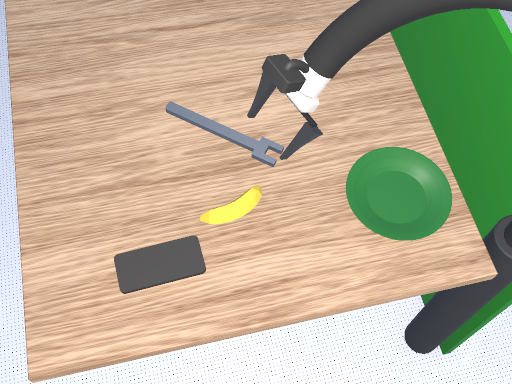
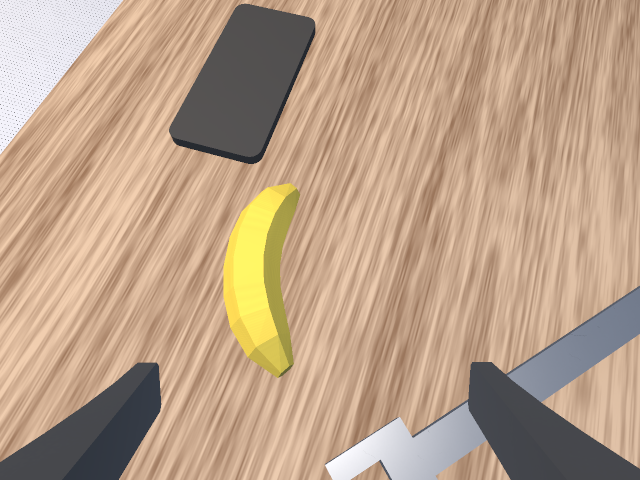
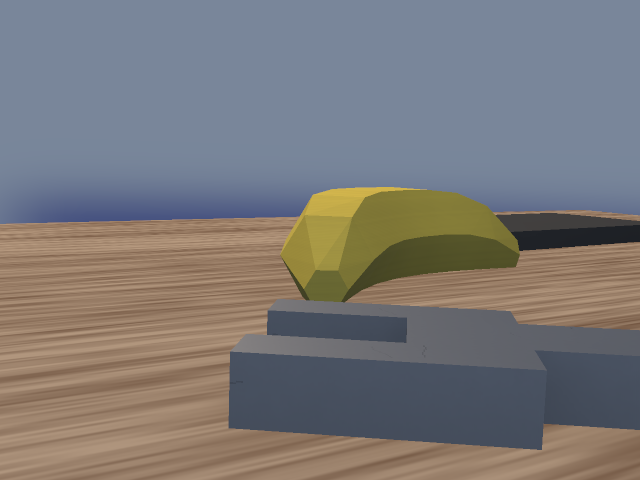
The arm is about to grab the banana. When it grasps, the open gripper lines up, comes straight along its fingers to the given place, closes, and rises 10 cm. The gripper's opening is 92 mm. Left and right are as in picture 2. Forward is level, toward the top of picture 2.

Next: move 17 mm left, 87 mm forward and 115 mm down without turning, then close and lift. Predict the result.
It's held firmly, and lifts cleanly.

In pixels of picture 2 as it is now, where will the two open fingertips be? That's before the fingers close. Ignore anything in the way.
(213, 259) and (362, 259)
